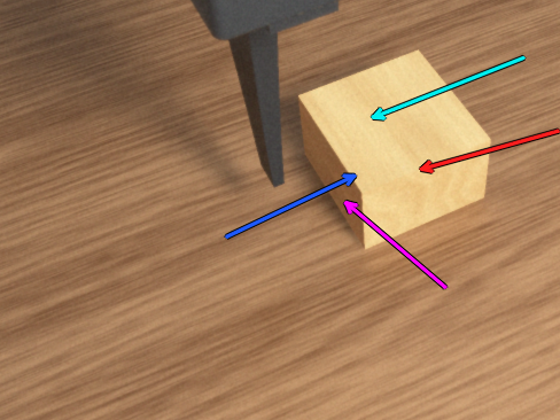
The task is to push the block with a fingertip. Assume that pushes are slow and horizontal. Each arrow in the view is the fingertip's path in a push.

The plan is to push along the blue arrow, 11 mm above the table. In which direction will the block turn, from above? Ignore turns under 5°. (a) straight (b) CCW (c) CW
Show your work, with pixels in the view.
The push goes from (226, 236) to (354, 176).
In the view, it goes mostly right.
The center of mass is at (392, 147). Projected to the push's height, it's at (392, 157).
The push's line passes through the center of mass.
Pushing right, through the center of mass, slides it with almost no turn.
Answer: a
